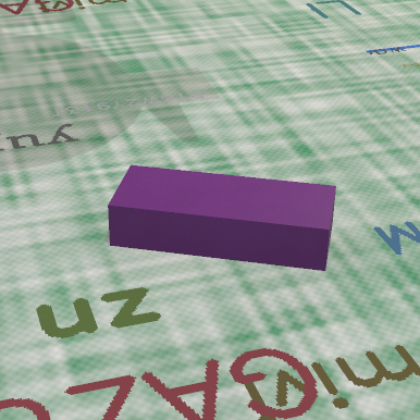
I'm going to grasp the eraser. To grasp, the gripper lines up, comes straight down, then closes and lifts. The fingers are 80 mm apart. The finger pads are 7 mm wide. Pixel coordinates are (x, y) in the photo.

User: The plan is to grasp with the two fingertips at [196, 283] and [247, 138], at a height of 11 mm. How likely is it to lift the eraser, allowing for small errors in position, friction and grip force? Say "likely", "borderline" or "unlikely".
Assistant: borderline
